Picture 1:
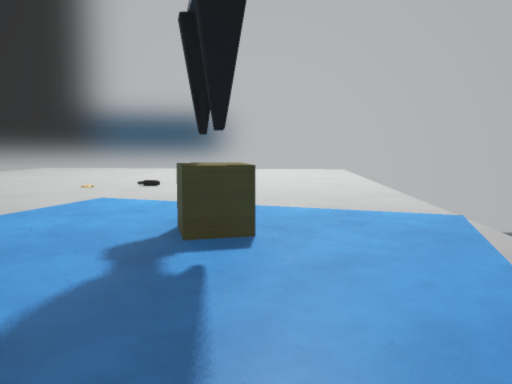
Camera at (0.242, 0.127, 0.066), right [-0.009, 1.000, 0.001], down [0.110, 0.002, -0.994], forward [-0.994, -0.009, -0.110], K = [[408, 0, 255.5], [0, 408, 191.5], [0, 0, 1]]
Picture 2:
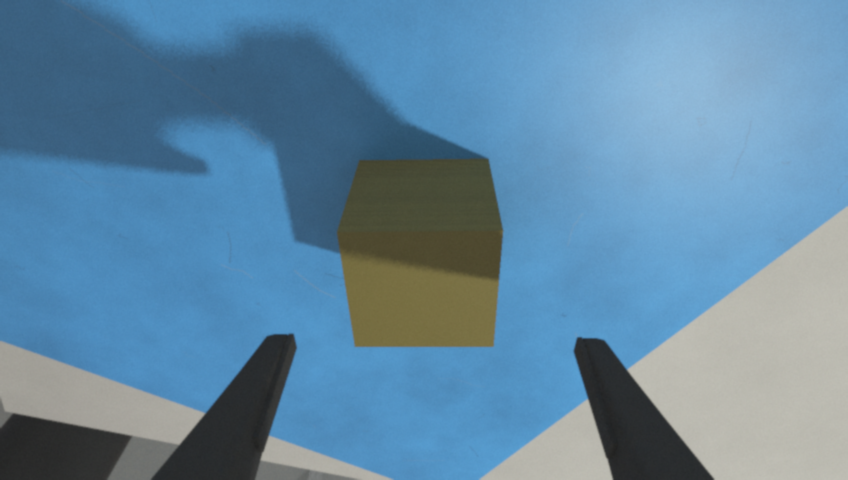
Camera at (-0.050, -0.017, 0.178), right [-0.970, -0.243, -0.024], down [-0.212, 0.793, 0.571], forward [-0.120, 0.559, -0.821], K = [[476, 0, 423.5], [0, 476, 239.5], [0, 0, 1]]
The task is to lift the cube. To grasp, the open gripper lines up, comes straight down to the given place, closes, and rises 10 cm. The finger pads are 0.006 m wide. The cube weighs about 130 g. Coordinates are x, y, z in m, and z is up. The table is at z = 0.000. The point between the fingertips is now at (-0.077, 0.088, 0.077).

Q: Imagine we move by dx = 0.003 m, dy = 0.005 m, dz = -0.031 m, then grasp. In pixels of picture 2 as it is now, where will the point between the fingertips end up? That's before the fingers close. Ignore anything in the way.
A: (422, 284)

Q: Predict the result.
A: It's held firmly, and lifts cleanly.

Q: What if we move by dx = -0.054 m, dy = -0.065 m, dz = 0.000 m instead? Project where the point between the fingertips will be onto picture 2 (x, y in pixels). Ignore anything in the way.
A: (718, 202)

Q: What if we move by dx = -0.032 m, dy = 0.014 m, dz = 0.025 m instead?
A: (529, 460)

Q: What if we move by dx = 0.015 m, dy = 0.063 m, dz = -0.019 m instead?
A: (359, 404)
